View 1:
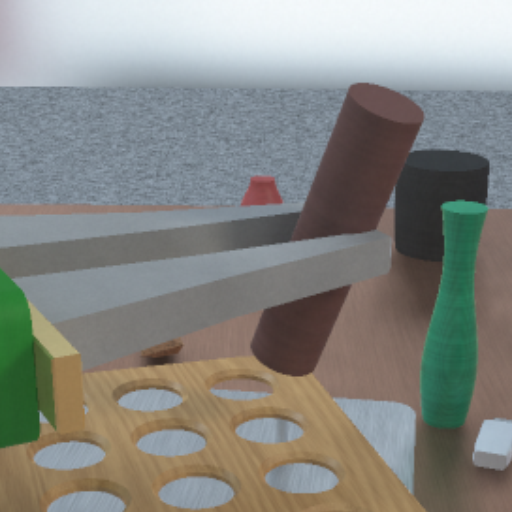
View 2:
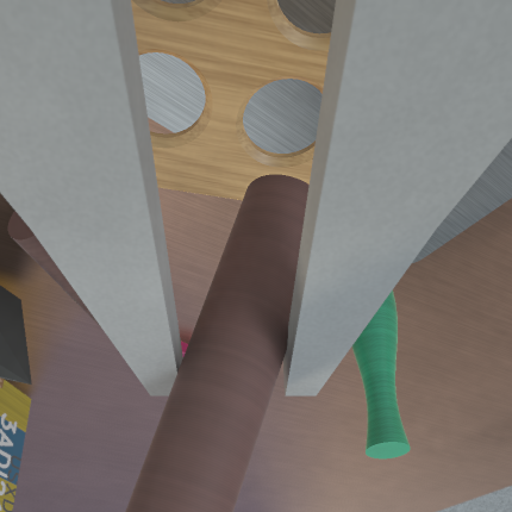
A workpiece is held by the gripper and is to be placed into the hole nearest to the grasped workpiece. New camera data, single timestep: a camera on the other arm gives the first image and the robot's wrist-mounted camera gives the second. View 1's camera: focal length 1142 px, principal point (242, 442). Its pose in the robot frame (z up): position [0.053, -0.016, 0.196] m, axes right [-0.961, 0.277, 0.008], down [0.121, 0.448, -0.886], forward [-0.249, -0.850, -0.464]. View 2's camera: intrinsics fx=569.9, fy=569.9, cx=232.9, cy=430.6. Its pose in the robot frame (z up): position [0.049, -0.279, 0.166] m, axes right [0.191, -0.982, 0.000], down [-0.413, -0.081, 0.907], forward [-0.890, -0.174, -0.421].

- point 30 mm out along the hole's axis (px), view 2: (291, 217)
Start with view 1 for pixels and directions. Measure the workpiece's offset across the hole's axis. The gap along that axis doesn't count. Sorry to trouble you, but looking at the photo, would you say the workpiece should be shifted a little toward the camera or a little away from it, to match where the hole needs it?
toward
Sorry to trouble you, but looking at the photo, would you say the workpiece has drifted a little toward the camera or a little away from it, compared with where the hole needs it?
away
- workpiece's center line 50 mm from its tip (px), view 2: (218, 401)
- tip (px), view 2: (287, 206)
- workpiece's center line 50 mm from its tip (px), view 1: (343, 208)
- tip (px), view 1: (283, 354)
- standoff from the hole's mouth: 22.4 mm
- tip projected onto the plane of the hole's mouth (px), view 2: (283, 140)
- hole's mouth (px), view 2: (286, 125)
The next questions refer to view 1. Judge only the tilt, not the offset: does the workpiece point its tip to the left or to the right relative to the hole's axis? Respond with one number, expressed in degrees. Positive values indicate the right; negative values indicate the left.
-17
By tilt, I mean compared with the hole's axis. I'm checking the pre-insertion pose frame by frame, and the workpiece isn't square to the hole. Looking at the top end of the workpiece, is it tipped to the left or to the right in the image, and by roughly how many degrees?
To the right, about 17°
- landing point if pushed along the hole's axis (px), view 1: (281, 422)
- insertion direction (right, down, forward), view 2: [0.00, -0.91, 0.42]
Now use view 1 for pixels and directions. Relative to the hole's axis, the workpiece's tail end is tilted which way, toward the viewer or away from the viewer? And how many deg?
toward, 12°
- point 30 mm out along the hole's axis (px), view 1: (271, 332)
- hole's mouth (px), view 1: (269, 424)
